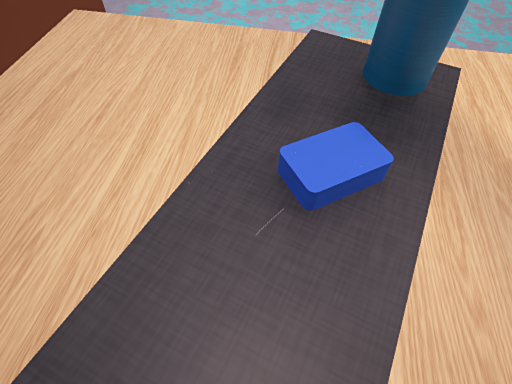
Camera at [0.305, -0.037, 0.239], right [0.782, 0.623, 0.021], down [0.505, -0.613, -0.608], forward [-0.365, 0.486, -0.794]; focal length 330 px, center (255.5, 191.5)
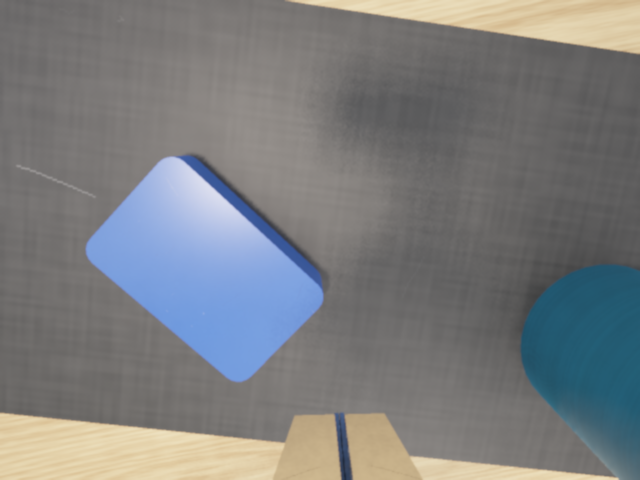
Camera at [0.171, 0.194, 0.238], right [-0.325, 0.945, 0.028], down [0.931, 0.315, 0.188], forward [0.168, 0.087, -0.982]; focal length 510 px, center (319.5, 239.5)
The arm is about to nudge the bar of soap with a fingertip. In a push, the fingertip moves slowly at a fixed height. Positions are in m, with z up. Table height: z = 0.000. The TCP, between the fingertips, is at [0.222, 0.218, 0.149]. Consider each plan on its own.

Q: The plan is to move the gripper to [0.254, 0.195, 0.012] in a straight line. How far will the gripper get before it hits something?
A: About 0.127 m

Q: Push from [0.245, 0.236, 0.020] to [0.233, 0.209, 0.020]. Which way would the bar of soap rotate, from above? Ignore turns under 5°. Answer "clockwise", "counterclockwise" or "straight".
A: counterclockwise

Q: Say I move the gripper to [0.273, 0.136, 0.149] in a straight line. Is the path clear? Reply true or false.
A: true

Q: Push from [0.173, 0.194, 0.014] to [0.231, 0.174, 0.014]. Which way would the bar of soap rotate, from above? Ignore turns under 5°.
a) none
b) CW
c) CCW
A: a

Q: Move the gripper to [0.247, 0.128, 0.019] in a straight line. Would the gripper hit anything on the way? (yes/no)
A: yes

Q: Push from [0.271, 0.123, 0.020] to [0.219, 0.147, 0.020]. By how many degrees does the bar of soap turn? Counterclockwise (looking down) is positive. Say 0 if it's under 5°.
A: -38

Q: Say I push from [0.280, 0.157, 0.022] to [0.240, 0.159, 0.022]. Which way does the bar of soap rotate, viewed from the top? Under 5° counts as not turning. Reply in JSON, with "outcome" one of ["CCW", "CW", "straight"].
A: {"outcome": "CW"}

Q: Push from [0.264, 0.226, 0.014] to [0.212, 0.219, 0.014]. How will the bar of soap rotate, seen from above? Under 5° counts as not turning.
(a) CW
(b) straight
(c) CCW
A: c

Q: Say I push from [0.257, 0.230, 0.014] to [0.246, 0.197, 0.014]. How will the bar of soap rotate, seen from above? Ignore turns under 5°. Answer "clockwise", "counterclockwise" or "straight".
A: straight

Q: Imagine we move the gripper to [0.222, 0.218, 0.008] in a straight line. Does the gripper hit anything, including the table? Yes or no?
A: Yes
